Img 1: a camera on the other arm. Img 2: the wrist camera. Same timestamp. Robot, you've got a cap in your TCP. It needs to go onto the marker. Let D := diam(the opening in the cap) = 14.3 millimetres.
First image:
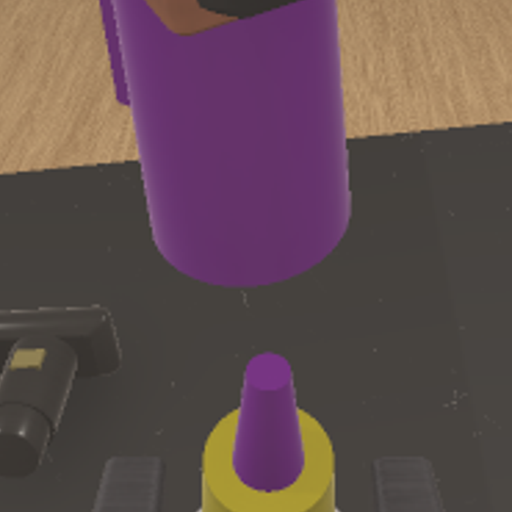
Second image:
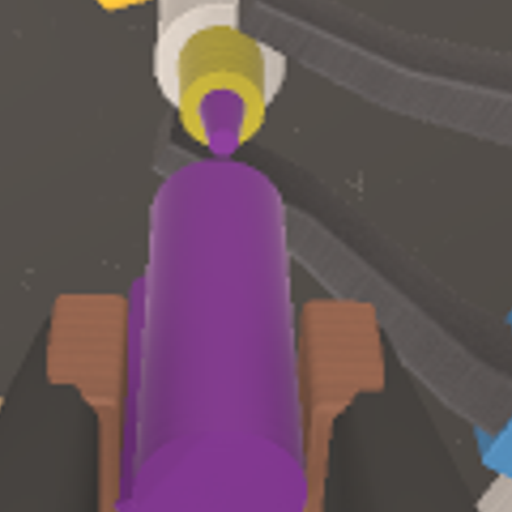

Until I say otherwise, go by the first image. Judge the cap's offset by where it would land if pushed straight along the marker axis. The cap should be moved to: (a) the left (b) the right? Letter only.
b
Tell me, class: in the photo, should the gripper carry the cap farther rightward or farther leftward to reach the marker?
It should carry it farther rightward.
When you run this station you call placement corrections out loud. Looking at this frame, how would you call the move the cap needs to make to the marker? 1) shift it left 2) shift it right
2
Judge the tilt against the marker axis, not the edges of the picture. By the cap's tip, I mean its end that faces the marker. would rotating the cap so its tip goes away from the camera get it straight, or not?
no
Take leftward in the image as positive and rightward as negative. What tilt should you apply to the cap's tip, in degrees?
5°
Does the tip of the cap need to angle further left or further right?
Further left
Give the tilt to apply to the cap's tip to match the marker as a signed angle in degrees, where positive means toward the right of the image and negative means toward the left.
-5°
